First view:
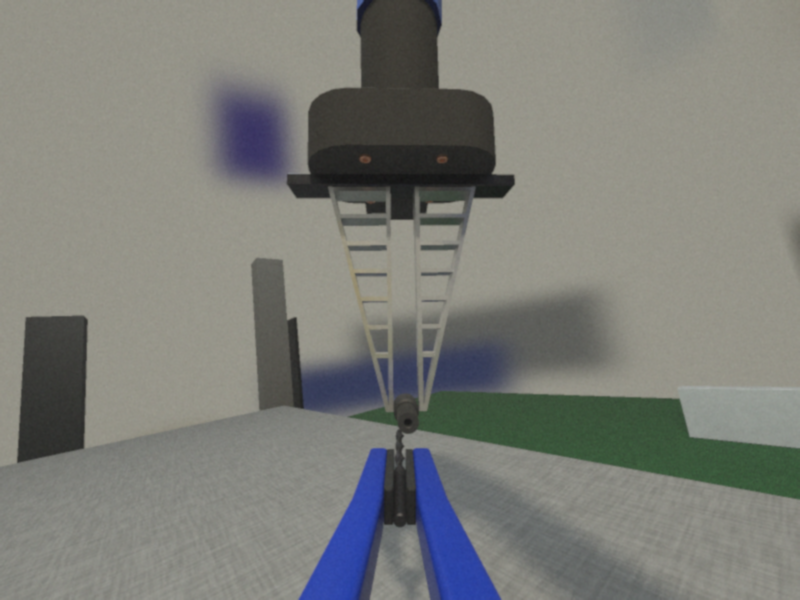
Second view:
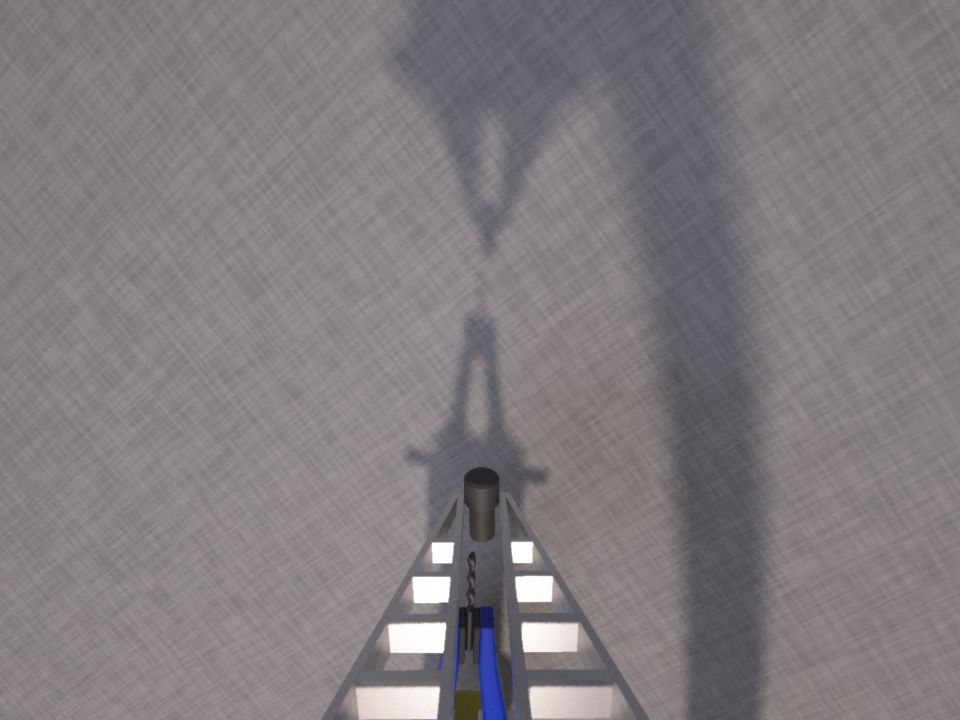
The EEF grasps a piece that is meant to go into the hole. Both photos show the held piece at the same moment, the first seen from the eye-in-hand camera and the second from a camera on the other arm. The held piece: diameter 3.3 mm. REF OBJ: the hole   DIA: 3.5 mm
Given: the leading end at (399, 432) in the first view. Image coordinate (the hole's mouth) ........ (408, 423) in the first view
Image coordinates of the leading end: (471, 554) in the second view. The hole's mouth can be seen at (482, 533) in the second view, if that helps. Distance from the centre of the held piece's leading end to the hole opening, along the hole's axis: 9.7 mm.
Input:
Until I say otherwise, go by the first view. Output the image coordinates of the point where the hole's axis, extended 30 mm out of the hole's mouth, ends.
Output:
(414, 458)
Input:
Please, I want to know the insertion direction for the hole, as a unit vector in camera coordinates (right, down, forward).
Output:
[-0.04, 0.02, 1.00]
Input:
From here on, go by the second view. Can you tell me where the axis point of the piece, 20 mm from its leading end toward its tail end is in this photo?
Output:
(470, 595)
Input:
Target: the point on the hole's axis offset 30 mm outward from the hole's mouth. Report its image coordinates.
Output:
(482, 596)
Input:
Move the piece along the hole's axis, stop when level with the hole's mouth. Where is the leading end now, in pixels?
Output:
(471, 533)
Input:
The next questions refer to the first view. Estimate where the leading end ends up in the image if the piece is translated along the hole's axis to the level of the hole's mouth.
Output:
(399, 423)
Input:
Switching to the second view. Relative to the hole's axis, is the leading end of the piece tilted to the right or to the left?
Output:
right
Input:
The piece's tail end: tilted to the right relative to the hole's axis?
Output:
no
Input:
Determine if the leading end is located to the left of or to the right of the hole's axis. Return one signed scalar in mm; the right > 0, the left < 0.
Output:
-4
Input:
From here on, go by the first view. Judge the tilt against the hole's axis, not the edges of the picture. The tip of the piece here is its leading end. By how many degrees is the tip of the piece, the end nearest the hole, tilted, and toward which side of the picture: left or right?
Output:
2° to the right
